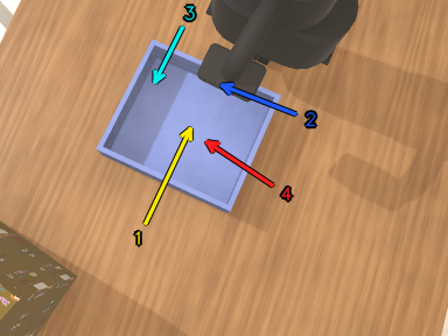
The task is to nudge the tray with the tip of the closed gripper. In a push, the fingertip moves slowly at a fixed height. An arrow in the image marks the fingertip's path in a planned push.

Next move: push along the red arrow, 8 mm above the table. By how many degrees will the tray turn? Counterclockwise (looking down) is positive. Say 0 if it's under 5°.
0

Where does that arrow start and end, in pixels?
From (272, 185) to (207, 142)
